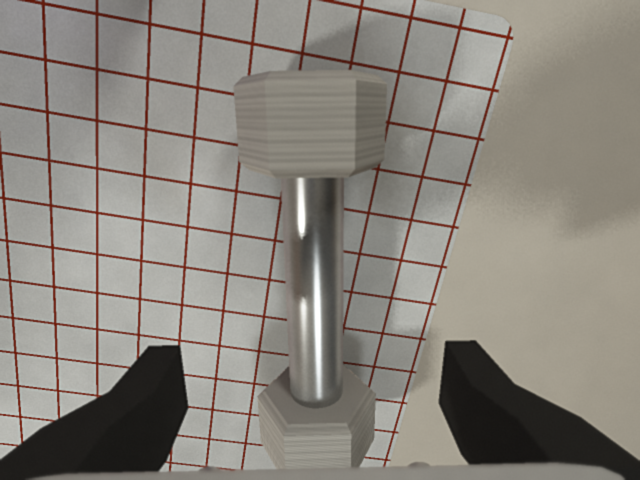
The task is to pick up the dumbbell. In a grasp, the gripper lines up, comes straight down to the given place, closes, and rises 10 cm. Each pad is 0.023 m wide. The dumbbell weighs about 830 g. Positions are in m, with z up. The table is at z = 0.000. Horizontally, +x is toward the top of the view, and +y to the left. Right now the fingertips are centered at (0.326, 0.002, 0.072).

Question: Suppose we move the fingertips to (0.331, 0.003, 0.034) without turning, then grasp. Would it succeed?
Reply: No.

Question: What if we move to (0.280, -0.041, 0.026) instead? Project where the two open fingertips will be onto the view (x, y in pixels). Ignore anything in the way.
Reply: (323, 396) and (494, 393)
